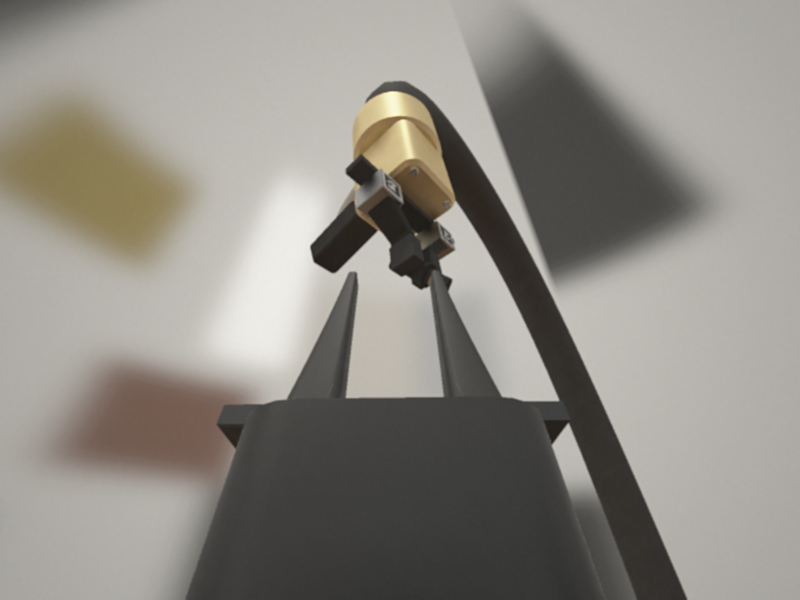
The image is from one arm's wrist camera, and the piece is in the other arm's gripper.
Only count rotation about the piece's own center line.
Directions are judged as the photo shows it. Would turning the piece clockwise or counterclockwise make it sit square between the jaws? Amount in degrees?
Clockwise, 13.0°
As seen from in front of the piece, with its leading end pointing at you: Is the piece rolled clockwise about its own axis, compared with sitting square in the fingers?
No
